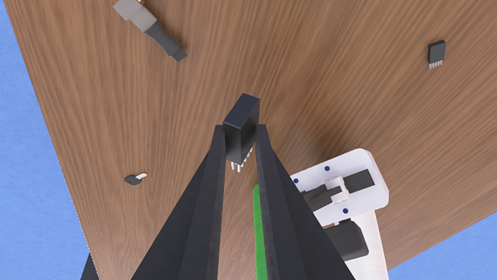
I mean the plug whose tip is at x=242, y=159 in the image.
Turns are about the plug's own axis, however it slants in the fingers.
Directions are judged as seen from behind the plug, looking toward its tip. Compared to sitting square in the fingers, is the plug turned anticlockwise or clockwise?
clockwise

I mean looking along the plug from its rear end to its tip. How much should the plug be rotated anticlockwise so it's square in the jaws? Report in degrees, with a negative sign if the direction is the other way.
27
